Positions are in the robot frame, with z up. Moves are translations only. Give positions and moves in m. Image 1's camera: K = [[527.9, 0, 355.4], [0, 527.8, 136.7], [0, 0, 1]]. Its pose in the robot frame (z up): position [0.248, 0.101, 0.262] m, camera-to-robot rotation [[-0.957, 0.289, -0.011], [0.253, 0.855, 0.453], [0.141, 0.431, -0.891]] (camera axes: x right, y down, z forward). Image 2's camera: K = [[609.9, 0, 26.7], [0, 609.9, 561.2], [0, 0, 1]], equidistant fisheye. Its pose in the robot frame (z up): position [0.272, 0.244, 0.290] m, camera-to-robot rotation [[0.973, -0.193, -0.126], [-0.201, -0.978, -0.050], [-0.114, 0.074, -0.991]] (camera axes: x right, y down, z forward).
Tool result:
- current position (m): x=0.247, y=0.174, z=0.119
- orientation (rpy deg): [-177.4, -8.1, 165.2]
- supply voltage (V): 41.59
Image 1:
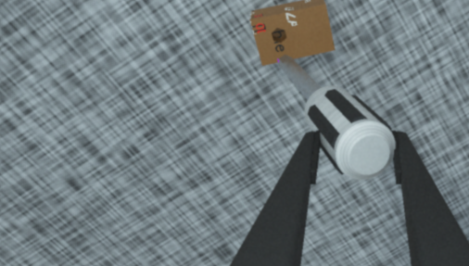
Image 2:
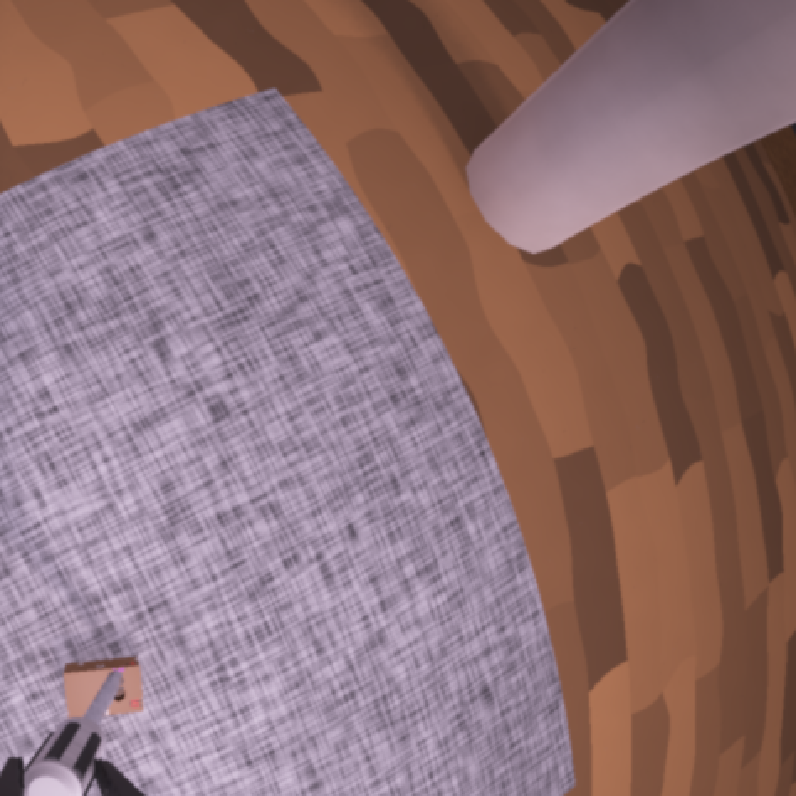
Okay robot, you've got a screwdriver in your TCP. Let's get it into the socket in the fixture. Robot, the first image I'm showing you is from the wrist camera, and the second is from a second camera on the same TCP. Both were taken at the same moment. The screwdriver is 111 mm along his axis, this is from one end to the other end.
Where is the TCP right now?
x=0.247, y=0.174, z=0.119
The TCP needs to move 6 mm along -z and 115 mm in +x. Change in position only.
x=0.115, y=0.000, z=-0.006
